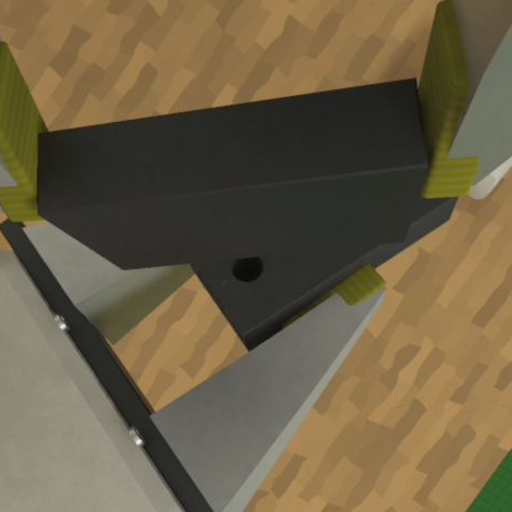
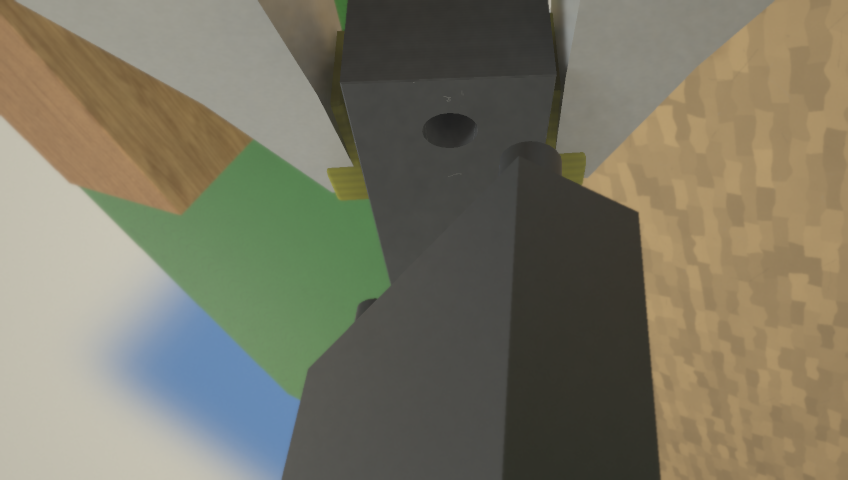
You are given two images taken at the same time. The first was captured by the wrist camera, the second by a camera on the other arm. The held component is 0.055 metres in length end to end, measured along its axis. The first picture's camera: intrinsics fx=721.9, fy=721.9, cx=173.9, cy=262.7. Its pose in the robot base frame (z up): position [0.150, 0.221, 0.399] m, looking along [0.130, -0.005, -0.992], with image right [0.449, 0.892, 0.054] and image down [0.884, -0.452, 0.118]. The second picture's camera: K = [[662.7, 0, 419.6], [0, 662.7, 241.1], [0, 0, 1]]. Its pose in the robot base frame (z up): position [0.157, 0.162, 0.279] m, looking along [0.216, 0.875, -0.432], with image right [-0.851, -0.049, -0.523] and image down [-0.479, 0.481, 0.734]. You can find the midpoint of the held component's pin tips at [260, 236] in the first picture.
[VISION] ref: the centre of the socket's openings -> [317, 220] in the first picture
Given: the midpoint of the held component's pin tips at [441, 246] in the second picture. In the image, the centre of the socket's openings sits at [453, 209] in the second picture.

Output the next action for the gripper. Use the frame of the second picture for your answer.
Tilt the held component's back end 6.0° right and 6.8° to the far side, pivoting on its leading end. Roll it 30.4° counterclockwise, as seen from its back end. Move the held component 1.8 mm right and 16.2 mm to the far side. Then slide it straight in.

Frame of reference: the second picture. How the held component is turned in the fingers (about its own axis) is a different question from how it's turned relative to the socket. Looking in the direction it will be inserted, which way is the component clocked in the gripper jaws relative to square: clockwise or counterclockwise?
Counterclockwise

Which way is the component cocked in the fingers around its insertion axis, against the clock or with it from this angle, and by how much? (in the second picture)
Against the clock, 2.0°

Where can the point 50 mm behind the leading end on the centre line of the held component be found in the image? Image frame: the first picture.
[223, 160]

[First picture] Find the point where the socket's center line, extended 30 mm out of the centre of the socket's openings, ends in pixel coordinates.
[317, 161]

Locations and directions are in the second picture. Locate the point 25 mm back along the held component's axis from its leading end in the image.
[418, 426]

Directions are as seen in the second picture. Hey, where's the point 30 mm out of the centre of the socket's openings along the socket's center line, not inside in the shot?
[455, 385]

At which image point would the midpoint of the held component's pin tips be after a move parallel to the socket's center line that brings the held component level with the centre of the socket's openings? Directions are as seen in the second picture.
[441, 150]

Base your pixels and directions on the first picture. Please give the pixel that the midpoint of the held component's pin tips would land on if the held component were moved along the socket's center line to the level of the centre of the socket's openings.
[265, 261]
